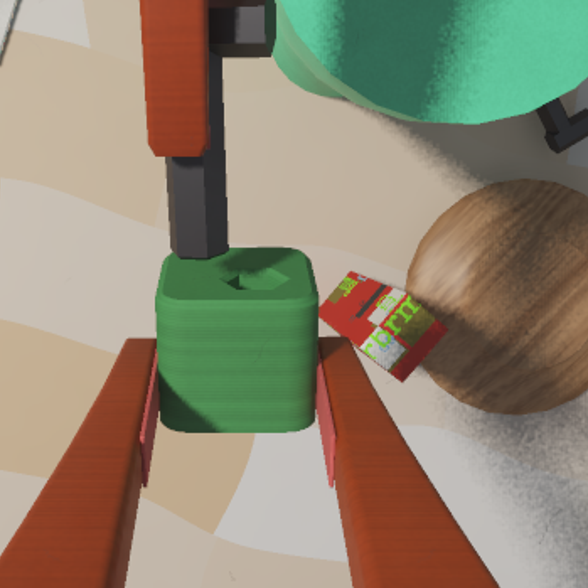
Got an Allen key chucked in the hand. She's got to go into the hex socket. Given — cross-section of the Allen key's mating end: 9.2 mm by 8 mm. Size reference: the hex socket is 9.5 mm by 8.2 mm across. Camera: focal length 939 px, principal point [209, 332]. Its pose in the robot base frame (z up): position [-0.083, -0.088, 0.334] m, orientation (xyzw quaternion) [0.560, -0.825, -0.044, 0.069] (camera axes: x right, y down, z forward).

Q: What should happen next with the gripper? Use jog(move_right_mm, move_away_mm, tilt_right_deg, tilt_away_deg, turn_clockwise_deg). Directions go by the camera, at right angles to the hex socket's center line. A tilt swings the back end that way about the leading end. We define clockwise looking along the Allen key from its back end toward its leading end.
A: jog(8.5, 4.4, 1, -2, -13)
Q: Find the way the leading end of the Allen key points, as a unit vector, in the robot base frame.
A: [-0.93, 0.30, -0.22]
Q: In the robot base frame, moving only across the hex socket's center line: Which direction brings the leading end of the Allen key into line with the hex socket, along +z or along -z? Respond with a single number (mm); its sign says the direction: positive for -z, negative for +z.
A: 4
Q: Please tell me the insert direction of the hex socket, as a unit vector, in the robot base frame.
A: [-0.91, 0.32, -0.25]
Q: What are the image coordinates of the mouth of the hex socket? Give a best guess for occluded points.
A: [254, 278]
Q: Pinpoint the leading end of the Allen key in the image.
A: [199, 253]
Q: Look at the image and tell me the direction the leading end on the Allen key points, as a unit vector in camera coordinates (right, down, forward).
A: [0.04, 0.93, 0.37]
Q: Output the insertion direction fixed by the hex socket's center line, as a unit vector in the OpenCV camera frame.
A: [0.02, 0.92, 0.39]
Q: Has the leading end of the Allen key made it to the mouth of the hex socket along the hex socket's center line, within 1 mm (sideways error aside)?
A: No
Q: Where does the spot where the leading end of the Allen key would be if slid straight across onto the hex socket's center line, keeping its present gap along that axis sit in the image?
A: [254, 243]
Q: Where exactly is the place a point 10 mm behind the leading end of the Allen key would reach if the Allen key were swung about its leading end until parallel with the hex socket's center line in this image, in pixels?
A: [198, 188]
